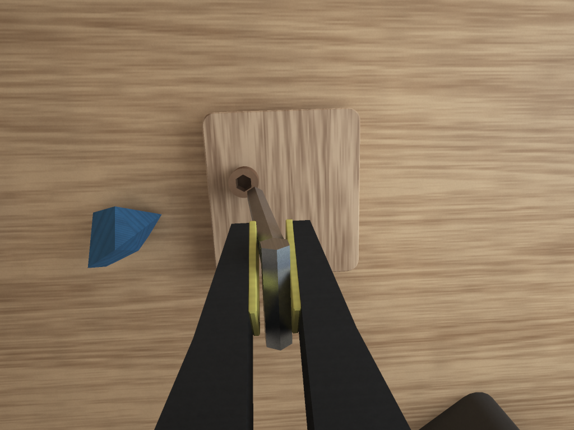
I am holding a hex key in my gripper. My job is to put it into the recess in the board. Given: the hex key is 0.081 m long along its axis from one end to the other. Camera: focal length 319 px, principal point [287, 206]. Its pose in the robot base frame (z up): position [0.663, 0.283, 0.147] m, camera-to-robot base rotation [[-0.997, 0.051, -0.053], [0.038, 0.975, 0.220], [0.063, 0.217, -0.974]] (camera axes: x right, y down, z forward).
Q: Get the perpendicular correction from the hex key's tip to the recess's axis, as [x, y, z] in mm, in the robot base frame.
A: [6.2, -4.6, 0.0]
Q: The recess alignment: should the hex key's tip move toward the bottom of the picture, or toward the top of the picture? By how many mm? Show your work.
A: Tip at [254, 194], recess at [243, 183]
Gap along the axis ≈ 10.5 mm
Pushed straight in, it lands at [255, 191]
Its miss has a component of 8.1 px toward the bottom of the picture
Scale that way ≈ 1.86 px/mm
Offset = 8.1 / 1.86 = 4.4 mm
Answer: Up, 4.4 mm
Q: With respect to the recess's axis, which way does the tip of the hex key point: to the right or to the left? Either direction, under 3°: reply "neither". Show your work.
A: Tip at [254, 194]
50 mm back along its center line: [265, 227]
If it were straight, that would be at [249, 220]
The difference has a component of 15.6 px to the right
At about 2.86 px/mm, that's 15.6 / 2.86 = 5.5 mm
Its rear end leans asin(5.5 / 50) = 6° that way, so its tip points to the left
Answer: Left
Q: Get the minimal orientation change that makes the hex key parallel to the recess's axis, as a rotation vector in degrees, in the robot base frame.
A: [3, 6, 0]
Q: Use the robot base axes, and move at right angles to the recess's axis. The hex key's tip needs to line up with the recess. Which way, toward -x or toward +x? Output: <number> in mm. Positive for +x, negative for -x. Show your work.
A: Move to the right ≈ -6.3 mm, along [-1.00, 0.04, 0.00]
Move toward the bottom of the picture ≈ -4.4 mm, along [0.04, 1.00, 0.00]
x: -6.3 × -1.0 + -4.4 × 0.04 = 6.1 mm
Answer: 6.1
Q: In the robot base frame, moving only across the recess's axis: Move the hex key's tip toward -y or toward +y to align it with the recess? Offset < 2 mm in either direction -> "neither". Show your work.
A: Move to the right ≈ -6.3 mm, along [-1.00, 0.04, 0.00]
Move toward the bottom of the picture ≈ -4.4 mm, along [0.04, 1.00, 0.00]
y: -6.3 × 0.04 + -4.4 × 1.0 = -4.7 mm
Answer: -y
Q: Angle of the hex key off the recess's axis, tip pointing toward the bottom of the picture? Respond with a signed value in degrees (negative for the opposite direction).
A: -3
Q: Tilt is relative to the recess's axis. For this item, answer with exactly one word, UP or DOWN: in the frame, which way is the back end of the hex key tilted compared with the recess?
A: DOWN
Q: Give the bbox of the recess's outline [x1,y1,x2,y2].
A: [235, 175, 251, 191]
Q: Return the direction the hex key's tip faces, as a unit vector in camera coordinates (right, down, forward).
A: [-0.17, -0.26, 0.95]
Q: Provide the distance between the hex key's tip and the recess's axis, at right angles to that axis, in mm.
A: 7.7 mm
